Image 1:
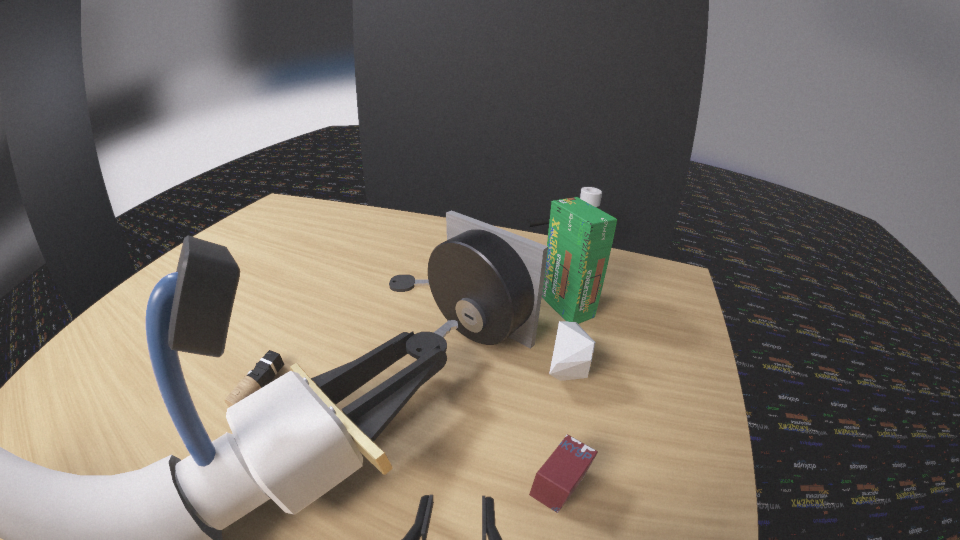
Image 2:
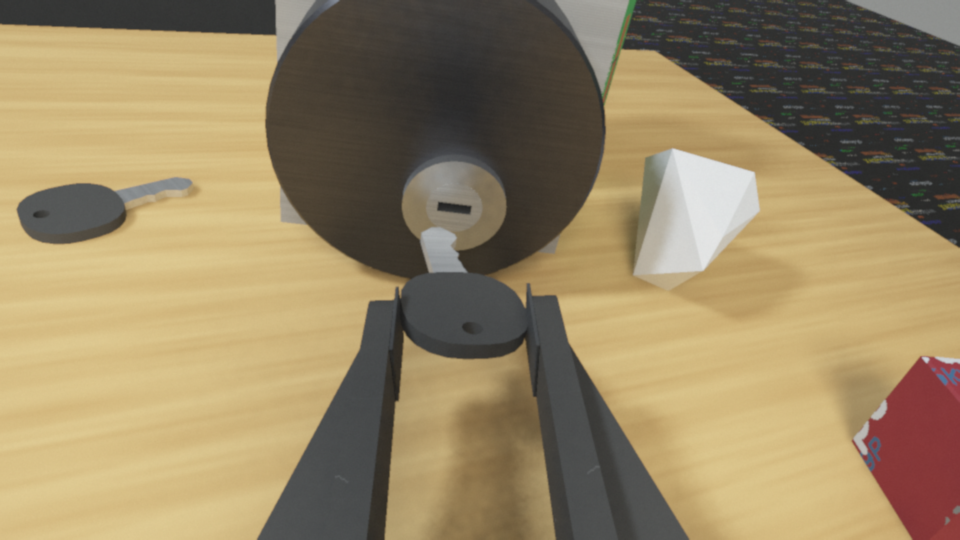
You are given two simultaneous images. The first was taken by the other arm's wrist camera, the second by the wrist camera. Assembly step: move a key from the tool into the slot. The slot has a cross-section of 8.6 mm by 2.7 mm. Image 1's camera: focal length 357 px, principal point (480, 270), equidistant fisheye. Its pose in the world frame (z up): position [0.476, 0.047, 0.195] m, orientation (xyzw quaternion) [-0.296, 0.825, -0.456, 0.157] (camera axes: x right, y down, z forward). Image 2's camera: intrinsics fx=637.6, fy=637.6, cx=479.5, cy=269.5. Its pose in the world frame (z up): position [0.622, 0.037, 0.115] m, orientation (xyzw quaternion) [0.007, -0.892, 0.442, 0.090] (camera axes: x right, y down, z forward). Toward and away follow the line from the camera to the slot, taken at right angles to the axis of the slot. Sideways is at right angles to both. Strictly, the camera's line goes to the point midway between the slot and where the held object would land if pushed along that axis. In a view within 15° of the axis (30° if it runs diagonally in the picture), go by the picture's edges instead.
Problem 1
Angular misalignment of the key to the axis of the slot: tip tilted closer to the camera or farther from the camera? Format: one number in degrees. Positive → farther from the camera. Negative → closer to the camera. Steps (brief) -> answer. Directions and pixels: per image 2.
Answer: Tip at (436, 232)
30 mm back along its center line: (459, 301)
If it were straight, that would be at (433, 313)
The difference has a component of 9.7 px closer to the camera
At about 3.7 px/mm, that's 9.7 / 3.7 = 2.6 mm
Its rear end leans asin(2.6 / 30) = 5° that way, so its tip points farther from the camera
=> 5
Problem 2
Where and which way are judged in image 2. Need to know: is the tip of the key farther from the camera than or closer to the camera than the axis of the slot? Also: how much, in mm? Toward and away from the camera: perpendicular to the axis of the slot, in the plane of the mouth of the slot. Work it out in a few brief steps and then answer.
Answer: Image 2: tip at (436, 232), slot at (454, 208)
Image 1: tip at (455, 322), slot at (468, 316)
Let g be the gap along the axis, d the offset away from image 2's camera, and s the offset to the right in image 2
s ≈ -4.5 mm
In image 2 it looks 5.7 mm out along the axis: 0.53 g + 0.85 d + 0.02 s = 5.7
In image 1 it looks 9.9 mm out along the axis: 0.82 g + 0.39 d - 0.41 s = 9.9
Solving: g = 9.4 mm, d = 1.0 mm
=> 1.0 mm farther
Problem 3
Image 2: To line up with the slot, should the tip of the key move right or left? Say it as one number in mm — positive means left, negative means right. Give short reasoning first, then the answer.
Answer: Tip at (436, 232), slot at (454, 208)
Gap along the axis ≈ 9.2 mm
Pushed straight in, it lands at (436, 211)
Its miss has a component of 17.7 px left
Scale that way ≈ 3.93 px/mm
Offset = 17.7 / 3.93 = 4.5 mm
=> -4.5
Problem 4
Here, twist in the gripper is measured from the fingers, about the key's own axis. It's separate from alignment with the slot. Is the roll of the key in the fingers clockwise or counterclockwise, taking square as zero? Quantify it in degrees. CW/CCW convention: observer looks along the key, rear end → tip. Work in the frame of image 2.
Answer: 10 degrees clockwise
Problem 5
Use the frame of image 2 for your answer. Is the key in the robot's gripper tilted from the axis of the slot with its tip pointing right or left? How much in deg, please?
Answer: 10 degrees left
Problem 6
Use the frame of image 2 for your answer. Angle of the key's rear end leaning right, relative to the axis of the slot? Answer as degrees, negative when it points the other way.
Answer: 10
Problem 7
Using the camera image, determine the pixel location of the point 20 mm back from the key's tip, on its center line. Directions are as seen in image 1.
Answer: (439, 335)
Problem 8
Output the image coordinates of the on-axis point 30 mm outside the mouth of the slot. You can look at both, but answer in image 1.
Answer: (438, 337)
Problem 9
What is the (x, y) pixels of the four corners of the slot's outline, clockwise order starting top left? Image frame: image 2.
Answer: (438, 201), (471, 205), (470, 214), (436, 210)
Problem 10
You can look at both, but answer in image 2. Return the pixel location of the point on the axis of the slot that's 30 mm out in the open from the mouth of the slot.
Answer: (455, 281)
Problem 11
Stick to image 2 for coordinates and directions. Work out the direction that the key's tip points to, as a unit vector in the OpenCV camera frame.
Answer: [-0.22, -0.53, 0.82]
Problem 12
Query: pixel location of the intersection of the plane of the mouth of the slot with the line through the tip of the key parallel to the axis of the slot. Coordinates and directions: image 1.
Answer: (464, 315)
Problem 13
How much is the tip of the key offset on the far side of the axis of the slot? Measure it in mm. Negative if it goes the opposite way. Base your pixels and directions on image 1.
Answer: 4.1
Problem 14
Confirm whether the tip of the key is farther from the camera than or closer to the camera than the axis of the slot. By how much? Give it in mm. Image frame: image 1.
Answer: 4.1 mm farther
